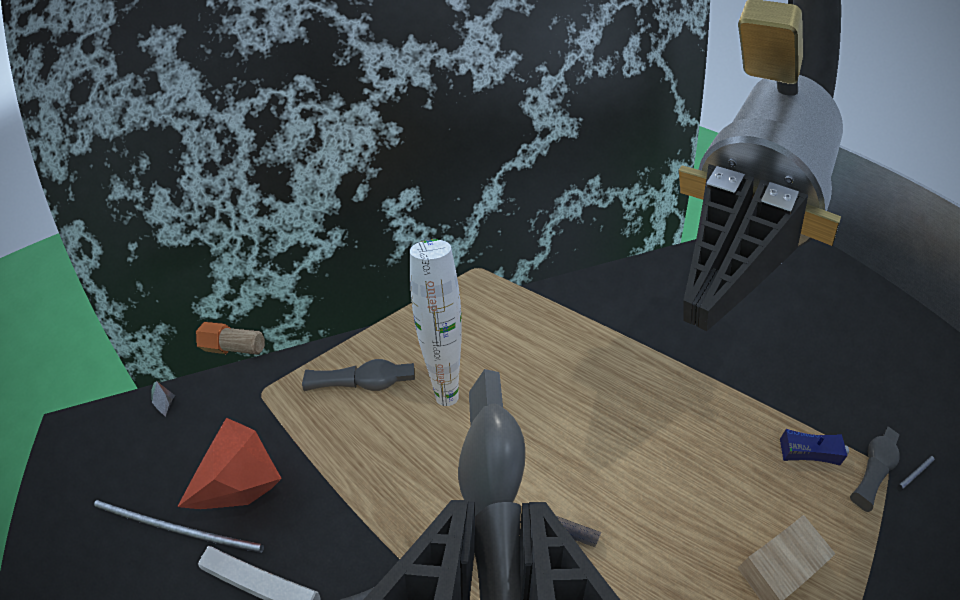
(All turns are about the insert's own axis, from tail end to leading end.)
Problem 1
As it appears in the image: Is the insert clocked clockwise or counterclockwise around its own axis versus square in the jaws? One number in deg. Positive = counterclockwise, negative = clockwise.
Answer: -24.2
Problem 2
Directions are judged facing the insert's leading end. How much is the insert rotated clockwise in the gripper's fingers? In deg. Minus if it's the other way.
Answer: -24.2
